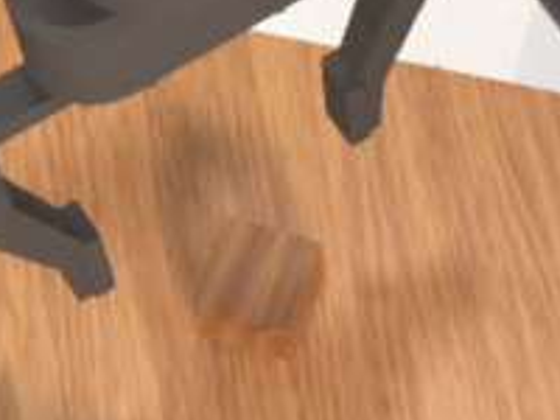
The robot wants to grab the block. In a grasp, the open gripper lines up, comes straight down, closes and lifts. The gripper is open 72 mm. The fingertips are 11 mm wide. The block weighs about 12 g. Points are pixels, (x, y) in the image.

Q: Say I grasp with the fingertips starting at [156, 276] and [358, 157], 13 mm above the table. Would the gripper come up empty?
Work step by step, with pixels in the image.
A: Way in: clear.
The fingers overlap it by 10 mm from their tips.
They only catch its edge, so the first finger pushes it aside.
Answer: Yes
